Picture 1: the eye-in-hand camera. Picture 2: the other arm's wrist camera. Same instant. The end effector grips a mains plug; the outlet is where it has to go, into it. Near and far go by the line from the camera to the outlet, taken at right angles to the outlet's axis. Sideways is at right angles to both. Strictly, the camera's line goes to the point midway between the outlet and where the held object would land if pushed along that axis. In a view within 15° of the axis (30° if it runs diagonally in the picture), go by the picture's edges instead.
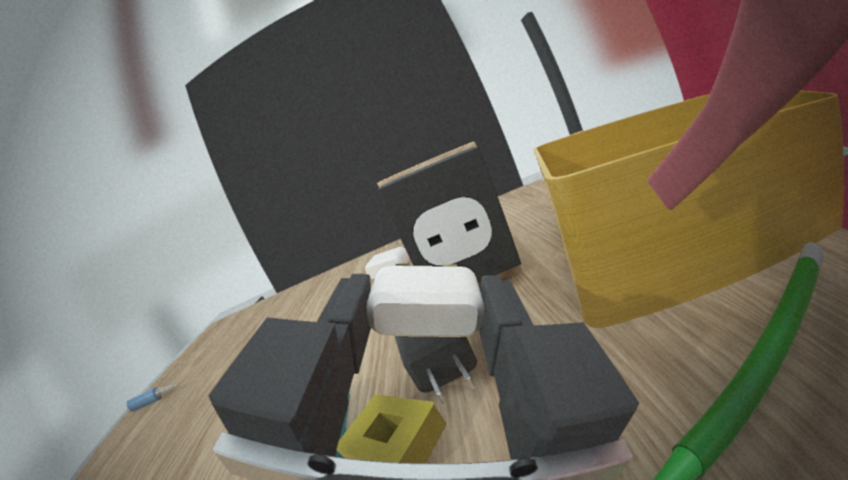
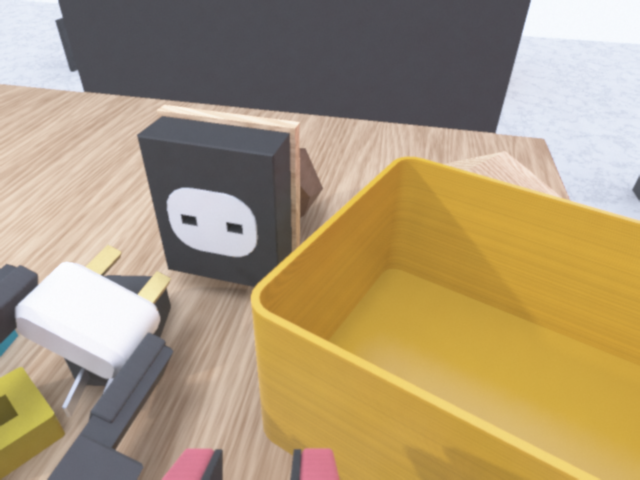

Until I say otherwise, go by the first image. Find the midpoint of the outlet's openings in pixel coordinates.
(453, 232)

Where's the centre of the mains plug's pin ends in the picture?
(426, 267)

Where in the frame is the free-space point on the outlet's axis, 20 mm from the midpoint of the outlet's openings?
(456, 243)

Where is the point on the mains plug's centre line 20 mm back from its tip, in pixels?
(425, 287)

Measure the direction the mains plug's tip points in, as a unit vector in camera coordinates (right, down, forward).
[0.01, -0.33, 0.95]

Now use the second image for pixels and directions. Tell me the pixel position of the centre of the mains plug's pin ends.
(139, 263)

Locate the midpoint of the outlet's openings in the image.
(211, 224)

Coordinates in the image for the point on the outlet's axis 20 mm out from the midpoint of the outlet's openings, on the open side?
(190, 251)

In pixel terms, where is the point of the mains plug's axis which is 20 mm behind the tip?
(109, 298)

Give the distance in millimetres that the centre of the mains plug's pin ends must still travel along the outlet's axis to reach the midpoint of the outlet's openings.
31.3 mm

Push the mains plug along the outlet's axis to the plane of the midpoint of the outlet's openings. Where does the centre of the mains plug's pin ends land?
(177, 220)

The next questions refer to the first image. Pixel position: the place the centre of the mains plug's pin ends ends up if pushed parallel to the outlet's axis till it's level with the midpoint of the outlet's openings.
(425, 246)

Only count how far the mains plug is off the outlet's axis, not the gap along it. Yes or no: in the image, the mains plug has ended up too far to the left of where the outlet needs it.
Yes

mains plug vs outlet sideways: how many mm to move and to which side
16.2 mm, right

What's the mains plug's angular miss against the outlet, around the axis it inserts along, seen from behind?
24 degrees clockwise

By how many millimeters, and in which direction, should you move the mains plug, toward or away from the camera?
5.8 mm toward the camera

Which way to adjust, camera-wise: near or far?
Near.

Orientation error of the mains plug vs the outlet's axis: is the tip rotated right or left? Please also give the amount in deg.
Right, 1°

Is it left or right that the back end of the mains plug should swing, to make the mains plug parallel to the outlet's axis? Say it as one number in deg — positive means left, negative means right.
-1

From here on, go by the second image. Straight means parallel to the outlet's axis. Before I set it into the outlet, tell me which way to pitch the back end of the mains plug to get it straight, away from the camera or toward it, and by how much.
Toward the camera by 3°

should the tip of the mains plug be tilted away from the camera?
yes
